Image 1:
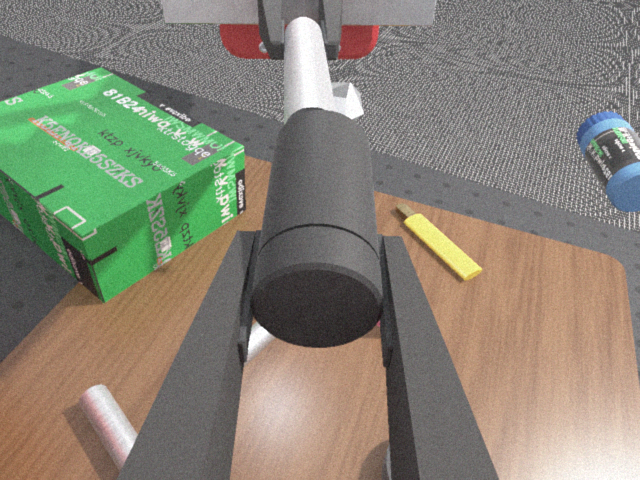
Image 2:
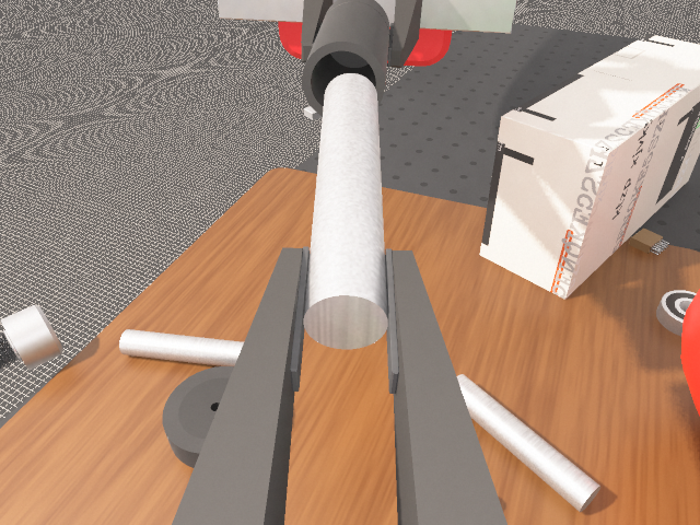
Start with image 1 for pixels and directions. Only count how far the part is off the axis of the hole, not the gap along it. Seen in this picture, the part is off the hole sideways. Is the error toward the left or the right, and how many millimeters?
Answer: Toward the left, 2.9 mm
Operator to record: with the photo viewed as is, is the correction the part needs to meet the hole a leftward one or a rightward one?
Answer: Rightward
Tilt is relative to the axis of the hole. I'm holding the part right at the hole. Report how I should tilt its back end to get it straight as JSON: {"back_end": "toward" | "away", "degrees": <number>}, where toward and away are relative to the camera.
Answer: {"back_end": "toward", "degrees": 5}
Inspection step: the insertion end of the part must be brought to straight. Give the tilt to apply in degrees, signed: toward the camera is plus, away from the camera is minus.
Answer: -5°
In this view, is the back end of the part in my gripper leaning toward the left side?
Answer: Yes
